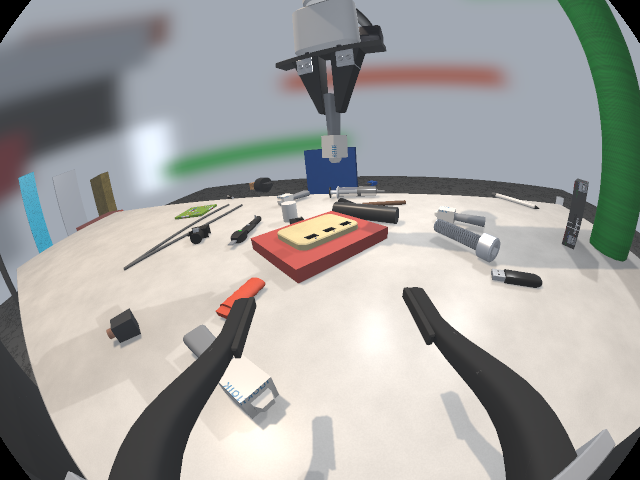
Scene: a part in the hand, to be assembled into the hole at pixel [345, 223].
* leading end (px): x=335, y=162
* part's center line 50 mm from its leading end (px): x=333, y=114
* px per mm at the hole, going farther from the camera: 0.3
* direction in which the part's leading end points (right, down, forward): [0.05, 0.92, 0.39]
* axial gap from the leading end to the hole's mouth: 65 mm
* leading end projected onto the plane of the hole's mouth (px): x=339, y=221
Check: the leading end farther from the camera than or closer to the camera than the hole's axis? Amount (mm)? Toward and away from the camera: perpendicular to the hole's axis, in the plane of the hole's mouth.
Unclear from this view: somewhere between 2 mm farther and 15 mm farther. I'd look again from closer, or from another side.
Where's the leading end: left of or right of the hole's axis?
left
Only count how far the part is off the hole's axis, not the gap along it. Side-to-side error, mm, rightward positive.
-6 mm
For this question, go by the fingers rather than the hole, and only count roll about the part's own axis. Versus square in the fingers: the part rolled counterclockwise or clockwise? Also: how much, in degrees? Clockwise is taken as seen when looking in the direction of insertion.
Can't tell exactly from this view: somewhere between 38° clockwise and 4° counterclockwise. I'd look again from closer, or from another side.
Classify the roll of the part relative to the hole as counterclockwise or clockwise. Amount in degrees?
Hard to tell from this view: somewhere between 29° clockwise and 13° counterclockwise. I'd look again from closer, or from another side.
